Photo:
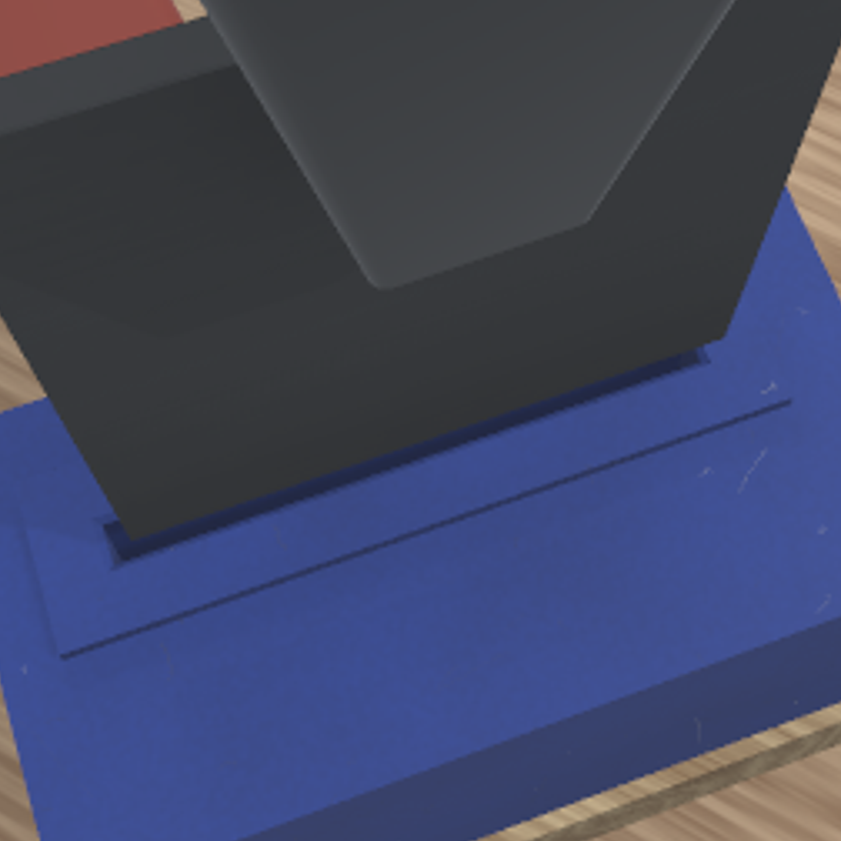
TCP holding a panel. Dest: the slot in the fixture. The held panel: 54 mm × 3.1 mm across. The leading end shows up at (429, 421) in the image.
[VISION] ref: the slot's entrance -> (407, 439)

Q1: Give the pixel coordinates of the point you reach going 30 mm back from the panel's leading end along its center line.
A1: (428, 307)

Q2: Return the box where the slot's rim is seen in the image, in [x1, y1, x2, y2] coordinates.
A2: [100, 322, 701, 563]

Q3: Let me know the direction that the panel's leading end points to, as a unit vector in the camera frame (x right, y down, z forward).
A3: [-0.04, 0.39, 0.92]

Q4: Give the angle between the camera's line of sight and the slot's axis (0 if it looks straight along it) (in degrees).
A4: 21°

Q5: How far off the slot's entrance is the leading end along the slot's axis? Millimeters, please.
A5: 4.6 mm

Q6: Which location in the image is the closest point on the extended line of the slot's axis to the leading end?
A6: (404, 420)

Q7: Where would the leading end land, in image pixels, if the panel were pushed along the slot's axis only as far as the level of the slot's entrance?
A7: (431, 440)

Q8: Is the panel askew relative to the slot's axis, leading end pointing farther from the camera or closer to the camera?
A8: Farther

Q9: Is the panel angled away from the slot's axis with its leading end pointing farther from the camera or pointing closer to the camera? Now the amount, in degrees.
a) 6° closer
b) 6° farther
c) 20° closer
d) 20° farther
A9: b

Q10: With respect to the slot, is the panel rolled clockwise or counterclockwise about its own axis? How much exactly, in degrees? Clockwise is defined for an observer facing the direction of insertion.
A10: 0°

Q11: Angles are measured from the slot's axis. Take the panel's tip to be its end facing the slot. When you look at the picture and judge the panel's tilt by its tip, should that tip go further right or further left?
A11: The tip should go further right.

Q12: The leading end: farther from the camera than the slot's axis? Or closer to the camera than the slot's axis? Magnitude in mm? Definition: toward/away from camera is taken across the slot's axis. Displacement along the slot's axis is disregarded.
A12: Closer, 0.5 mm
